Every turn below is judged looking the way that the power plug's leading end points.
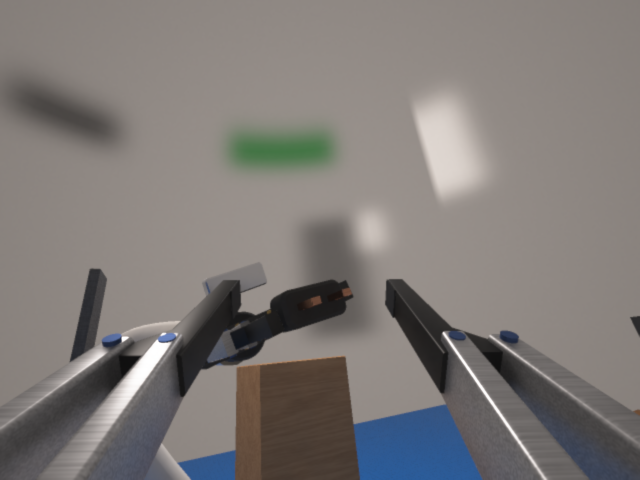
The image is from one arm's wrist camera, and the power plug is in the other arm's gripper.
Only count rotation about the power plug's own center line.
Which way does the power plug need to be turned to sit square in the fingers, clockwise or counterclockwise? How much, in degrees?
7° clockwise
